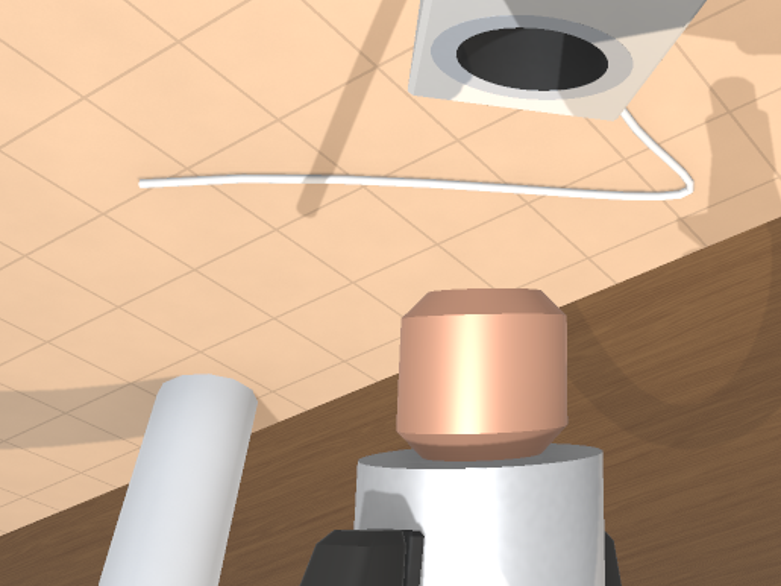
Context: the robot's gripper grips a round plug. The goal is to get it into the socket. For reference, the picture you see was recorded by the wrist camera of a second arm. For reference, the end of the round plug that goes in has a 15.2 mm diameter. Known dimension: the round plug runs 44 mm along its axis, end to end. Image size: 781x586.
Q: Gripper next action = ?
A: Tilt the round plug's tail end 4° left and 7° closer to the camera, pivoting on its tip. Shift the round plug 3 mm right and 1 mm closer to the camera. Then push it straight in.
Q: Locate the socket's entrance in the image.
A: (532, 61)
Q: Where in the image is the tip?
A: (485, 292)
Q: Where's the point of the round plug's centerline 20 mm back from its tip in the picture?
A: (481, 529)
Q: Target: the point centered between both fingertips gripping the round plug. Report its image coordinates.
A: (488, 529)
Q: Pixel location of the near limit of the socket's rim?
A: (536, 27)
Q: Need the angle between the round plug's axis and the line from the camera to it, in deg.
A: 87°
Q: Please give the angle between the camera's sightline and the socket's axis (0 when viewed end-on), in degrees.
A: 66°
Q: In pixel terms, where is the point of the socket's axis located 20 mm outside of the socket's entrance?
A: (517, 253)
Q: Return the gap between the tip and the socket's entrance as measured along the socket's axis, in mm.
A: 24 mm
